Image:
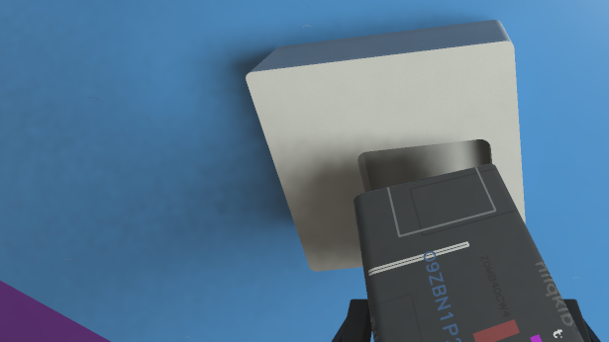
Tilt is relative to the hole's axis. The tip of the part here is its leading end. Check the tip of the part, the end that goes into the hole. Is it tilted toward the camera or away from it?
Toward the camera
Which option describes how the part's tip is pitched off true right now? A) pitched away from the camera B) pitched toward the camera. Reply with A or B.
B
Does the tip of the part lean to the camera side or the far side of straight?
It leans to the camera side, by 16.4°.
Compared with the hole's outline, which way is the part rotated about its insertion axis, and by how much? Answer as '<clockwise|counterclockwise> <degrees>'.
clockwise 7.4
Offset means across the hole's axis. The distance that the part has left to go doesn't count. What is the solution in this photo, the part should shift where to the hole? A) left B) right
B
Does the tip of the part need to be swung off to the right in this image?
Yes.
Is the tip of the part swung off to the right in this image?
No.
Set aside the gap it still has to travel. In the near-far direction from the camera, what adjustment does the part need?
Move it farther from the camera.
